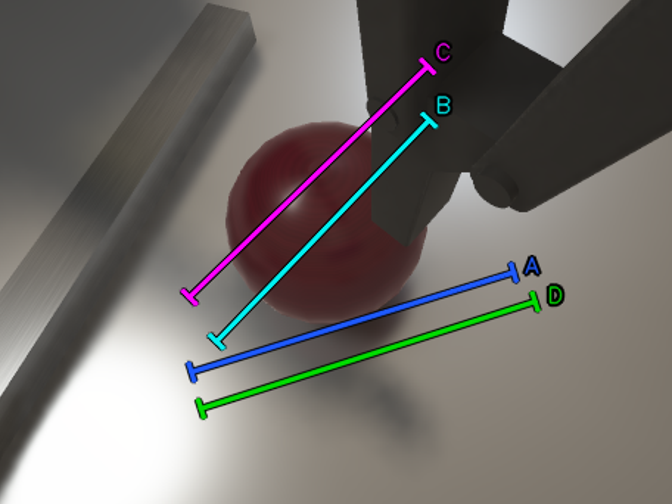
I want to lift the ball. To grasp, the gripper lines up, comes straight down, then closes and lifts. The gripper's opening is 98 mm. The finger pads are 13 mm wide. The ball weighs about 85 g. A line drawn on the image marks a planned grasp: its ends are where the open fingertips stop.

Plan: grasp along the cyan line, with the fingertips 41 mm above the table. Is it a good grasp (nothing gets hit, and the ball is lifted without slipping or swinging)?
Yes
